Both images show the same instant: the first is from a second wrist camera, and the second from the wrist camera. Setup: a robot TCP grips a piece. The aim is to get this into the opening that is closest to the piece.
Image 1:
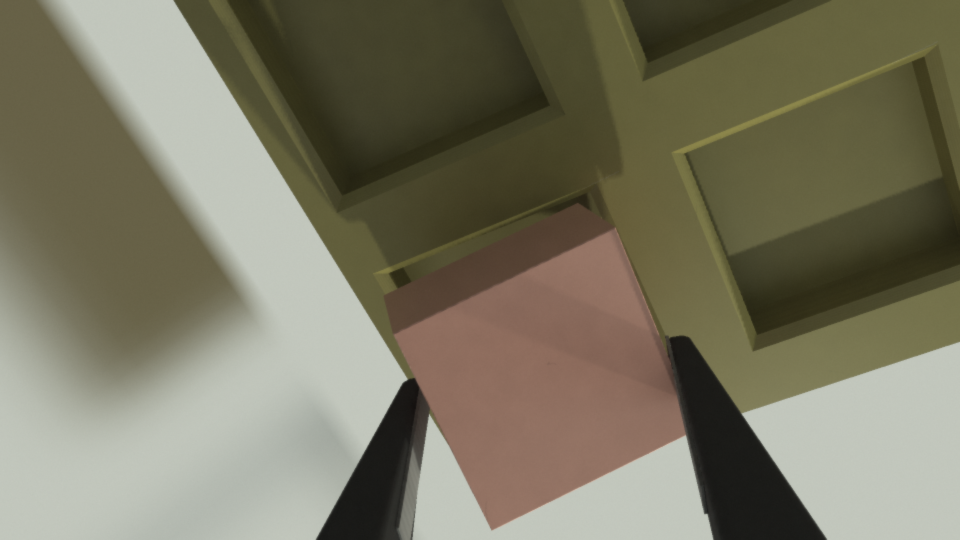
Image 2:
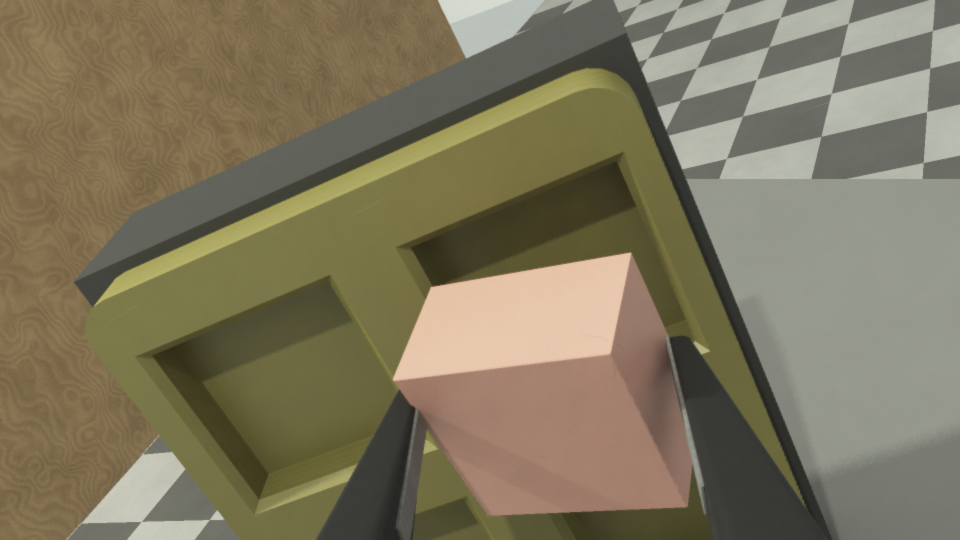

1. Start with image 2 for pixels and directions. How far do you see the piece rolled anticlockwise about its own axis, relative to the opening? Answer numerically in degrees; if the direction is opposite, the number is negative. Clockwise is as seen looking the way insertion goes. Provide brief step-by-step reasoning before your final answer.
Across its leading end, its midline runs from (475, 357) to (667, 332)
Matched to the opening, that would run from (477, 360) to (665, 329)
So it's rolled about 3° clockwise
Answer: -3
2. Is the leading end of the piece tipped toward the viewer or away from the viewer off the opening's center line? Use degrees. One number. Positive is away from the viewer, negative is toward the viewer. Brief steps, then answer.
If it were straight, the piece would be seen about 33° from end-on
It's seen about 48° from end-on
Its back end leans 48 - 33 = 15° away from the viewer, so its leading end points toward the viewer
Answer: -15
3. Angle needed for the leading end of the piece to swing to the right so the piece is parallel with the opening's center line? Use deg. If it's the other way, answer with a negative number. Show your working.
Leading end at (566, 346)
20 mm back along its center line: (545, 430)
If it were straight, that would be at (571, 410)
The difference has a component of 27.6 px to the left
At about 5.9 px/mm, that's 27.6 / 5.9 = 4.7 mm
Its back end leans asin(4.7 / 20) = 14° that way, so its leading end points to the right
Answer: -14
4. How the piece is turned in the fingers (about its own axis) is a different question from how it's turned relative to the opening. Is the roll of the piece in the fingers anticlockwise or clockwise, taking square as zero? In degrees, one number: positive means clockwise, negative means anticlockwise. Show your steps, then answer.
Across its leading end, its midline runs from (475, 357) to (667, 332)
Square in the fingers, that would run from (468, 343) to (672, 348)
So it's rolled about 12° anticlockwise
Answer: -12
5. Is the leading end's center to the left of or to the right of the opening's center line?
right
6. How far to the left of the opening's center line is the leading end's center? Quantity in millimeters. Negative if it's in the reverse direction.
-1.4
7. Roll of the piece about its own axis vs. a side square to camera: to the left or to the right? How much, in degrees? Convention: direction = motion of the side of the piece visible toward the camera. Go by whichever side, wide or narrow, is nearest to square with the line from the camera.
left, 31 deg
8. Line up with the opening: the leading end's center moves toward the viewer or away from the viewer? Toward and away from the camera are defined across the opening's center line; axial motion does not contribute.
toward
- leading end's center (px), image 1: (522, 340)
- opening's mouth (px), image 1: (531, 325)
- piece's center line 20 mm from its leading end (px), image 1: (547, 377)
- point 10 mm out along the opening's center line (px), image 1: (531, 354)
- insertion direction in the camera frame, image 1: [0.05, -0.49, 0.87]
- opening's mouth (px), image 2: (556, 300)
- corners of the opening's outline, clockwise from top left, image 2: (409, 252), (617, 165), (697, 346), (503, 417)
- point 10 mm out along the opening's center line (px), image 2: (557, 327)
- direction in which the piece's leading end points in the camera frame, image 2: [0.25, -0.67, 0.70]
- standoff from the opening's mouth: 10.8 mm
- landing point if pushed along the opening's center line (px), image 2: (564, 316)
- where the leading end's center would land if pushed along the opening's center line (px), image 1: (523, 310)
